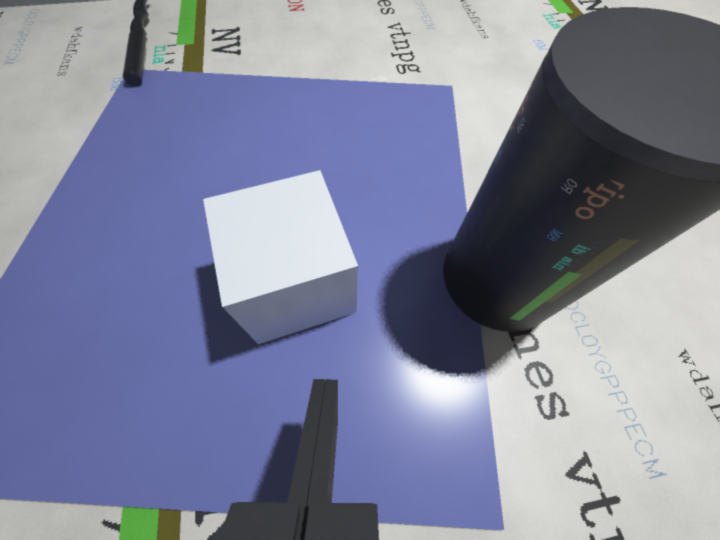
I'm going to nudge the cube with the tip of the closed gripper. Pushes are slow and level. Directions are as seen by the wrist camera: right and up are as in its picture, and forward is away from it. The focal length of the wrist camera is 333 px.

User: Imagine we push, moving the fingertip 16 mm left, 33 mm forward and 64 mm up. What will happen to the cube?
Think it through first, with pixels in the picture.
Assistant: The push goes from (326, 399) to (299, 234).
In the picture, it goes mostly up.
The center of mass is at (287, 261). Projected to the push's height, it's at (281, 243).
The push's line passes right of the center of mass.
Pushing up, right of the center of mass, turns it counterclockwise.
Answer: It slides, and turns counterclockwise by about 20° (seen from above).
